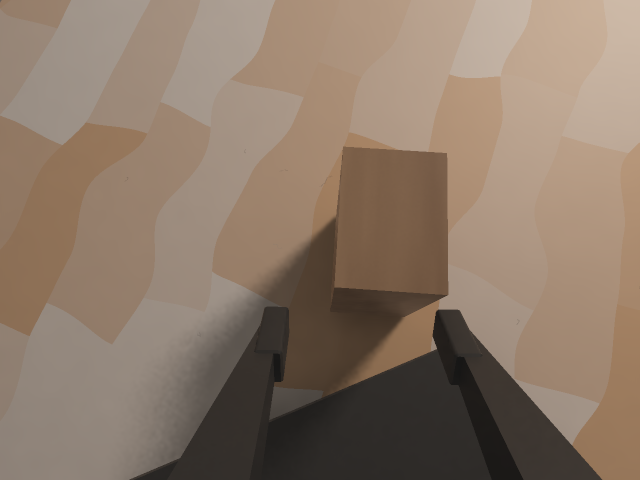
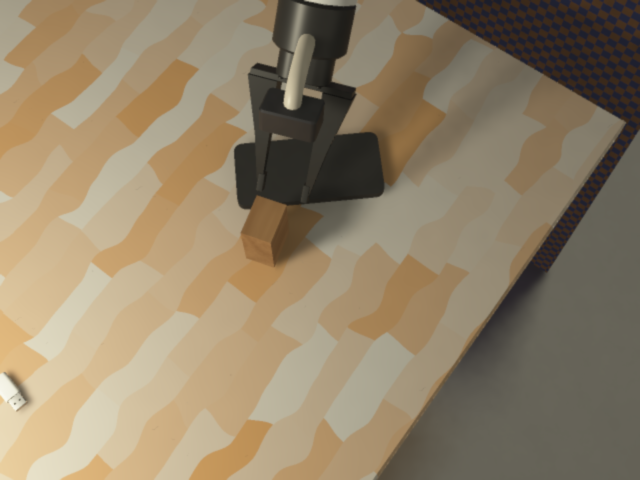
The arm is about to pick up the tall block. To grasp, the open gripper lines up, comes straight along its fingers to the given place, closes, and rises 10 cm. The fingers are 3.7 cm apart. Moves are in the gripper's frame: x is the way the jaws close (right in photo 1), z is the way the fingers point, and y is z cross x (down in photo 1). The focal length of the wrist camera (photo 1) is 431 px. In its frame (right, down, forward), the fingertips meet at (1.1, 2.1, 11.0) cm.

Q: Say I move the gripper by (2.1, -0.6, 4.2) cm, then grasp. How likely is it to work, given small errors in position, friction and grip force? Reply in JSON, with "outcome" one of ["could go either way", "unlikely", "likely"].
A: {"outcome": "unlikely"}
